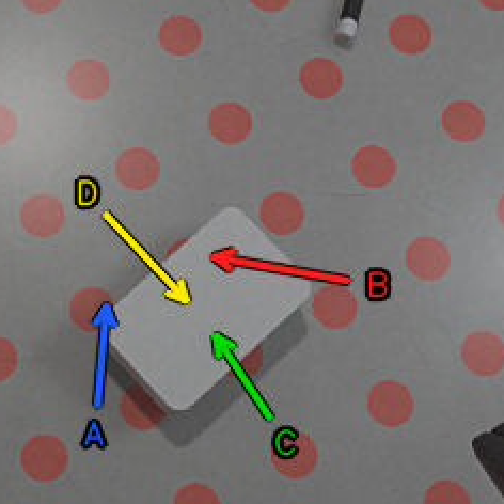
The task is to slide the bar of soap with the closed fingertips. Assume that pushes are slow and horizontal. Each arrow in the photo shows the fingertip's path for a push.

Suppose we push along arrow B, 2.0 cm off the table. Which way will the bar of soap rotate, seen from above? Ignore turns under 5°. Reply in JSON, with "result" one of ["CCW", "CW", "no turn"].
{"result": "CCW"}
